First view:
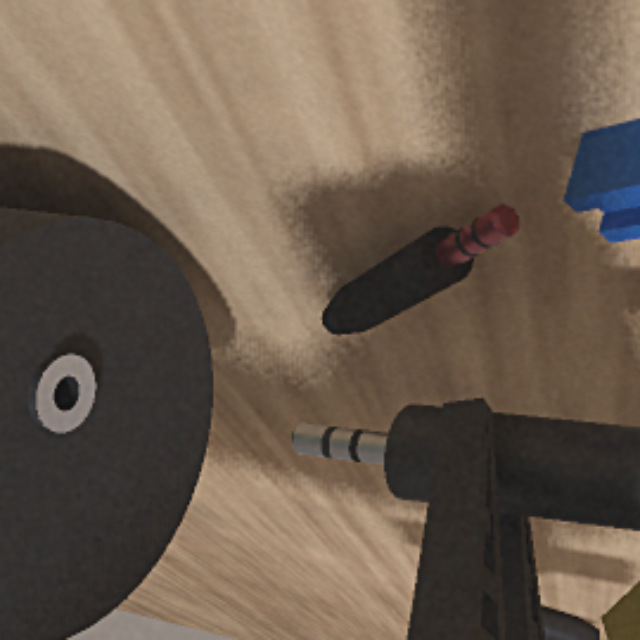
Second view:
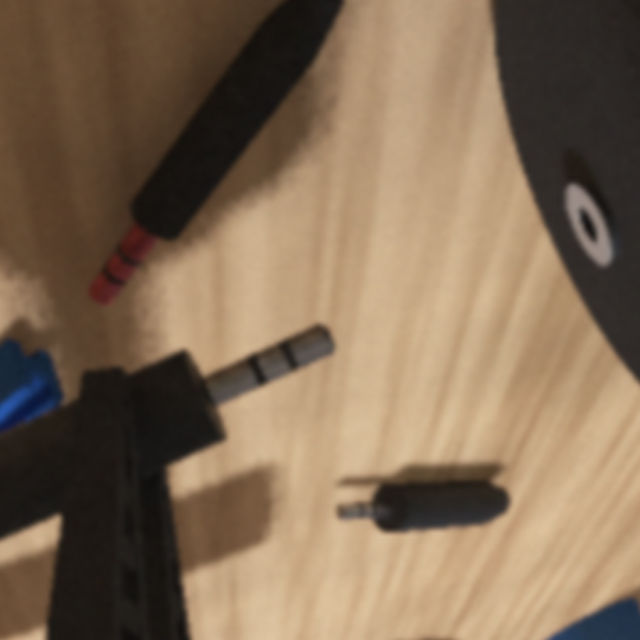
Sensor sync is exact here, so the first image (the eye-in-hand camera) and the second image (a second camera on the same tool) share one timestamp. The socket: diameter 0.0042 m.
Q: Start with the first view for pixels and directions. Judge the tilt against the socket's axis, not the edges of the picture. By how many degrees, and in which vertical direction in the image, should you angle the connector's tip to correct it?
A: 2.5° up
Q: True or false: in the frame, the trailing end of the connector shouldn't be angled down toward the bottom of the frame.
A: False
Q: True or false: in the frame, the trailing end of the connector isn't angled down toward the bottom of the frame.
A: True
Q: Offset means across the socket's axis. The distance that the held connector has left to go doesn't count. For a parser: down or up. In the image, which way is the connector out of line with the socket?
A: down
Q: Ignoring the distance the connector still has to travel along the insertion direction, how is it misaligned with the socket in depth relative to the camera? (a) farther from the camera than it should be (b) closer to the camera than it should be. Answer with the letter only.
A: a
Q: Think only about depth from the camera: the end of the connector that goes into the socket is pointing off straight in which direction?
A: Away from the camera
